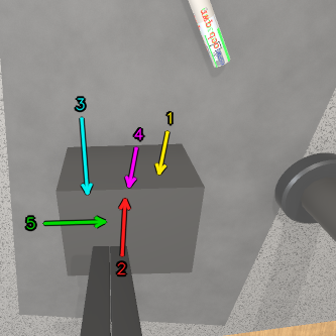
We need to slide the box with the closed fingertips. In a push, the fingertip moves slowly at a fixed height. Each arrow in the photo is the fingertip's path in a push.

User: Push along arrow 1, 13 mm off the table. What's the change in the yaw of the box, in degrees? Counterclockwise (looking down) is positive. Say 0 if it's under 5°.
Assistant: -12
